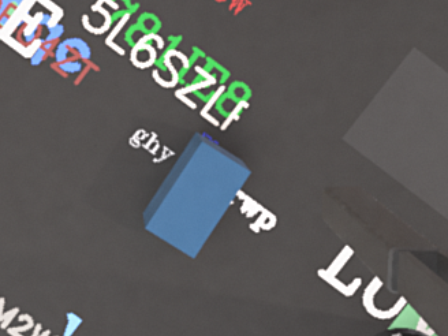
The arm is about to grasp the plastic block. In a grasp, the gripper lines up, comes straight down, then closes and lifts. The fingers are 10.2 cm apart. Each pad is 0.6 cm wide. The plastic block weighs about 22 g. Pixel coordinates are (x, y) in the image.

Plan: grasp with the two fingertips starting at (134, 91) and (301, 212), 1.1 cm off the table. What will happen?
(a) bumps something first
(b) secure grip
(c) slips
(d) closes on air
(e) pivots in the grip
b
